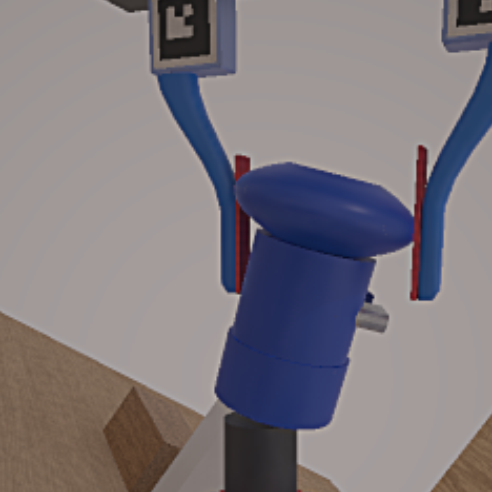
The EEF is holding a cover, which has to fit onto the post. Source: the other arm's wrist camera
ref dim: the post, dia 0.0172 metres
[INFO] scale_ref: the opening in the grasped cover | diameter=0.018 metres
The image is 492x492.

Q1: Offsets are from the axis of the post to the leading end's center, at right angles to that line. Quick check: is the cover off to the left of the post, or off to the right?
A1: It's off to the right.
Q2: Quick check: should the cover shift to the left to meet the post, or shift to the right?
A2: It should shift to the left.
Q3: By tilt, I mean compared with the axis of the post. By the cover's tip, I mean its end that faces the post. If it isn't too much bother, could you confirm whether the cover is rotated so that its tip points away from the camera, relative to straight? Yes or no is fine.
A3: Yes
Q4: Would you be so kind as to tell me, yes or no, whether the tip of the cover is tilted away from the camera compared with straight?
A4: Yes
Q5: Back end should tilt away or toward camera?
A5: away
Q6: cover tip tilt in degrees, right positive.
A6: -14
